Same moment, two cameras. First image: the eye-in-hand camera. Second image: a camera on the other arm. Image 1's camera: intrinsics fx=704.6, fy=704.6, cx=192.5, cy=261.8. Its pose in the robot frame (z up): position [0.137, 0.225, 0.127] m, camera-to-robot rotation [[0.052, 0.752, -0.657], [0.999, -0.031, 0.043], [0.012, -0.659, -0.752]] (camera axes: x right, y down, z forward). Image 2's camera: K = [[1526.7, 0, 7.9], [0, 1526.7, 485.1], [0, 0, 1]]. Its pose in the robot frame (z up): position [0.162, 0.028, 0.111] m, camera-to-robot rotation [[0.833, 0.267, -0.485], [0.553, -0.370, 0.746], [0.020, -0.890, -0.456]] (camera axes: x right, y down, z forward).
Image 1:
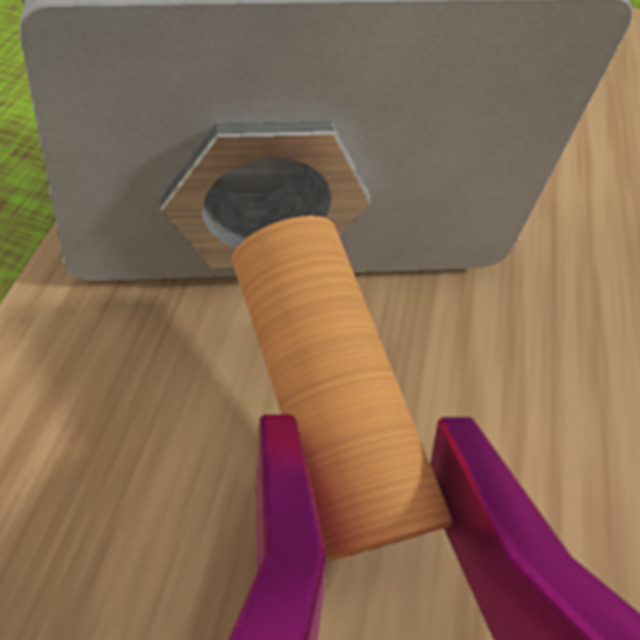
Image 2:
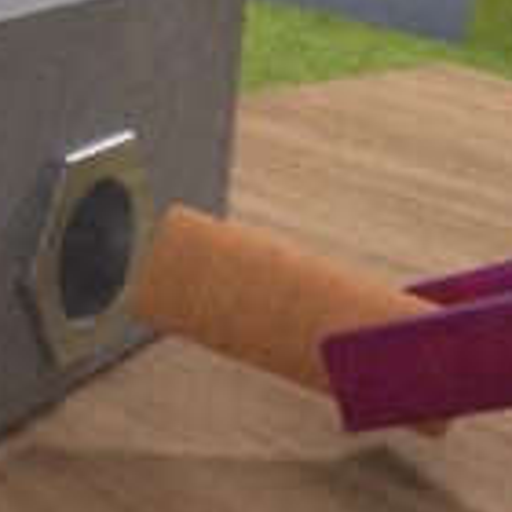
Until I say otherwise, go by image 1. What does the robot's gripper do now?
Swing the gripped piece's back end 8° to the left and 17° nearer to the camera, pivoting on its tip. Then slide it straight in.
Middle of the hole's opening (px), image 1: [266, 207]
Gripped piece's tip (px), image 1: [283, 245]
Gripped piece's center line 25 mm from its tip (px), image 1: [327, 368]
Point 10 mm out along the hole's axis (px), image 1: [273, 244]
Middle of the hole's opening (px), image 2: [97, 252]
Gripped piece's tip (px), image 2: [156, 261]
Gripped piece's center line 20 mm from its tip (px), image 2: [266, 305]
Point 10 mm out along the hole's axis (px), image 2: [148, 263]
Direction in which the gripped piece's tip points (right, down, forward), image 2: [-0.90, -0.40, 0.19]
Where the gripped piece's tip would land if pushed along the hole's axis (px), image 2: [103, 249]
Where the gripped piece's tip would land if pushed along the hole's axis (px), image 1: [276, 207]
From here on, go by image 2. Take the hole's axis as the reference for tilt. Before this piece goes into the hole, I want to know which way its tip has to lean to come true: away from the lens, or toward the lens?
Away from the lens
